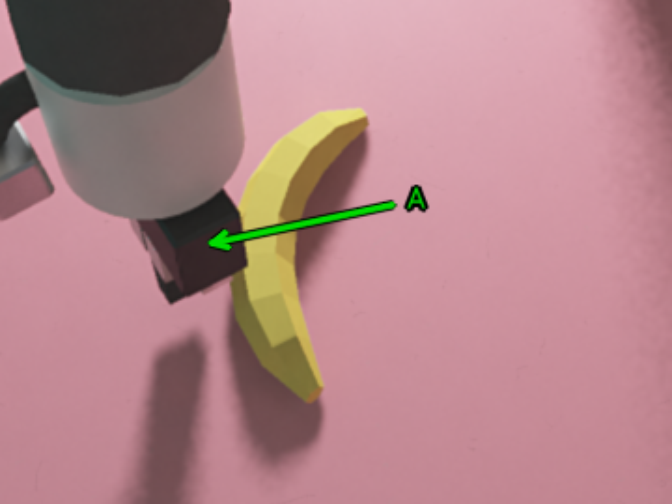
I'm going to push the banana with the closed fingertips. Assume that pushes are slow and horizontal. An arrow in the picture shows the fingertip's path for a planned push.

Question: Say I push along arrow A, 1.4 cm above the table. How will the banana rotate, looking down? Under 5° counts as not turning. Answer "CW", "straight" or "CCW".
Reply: CCW
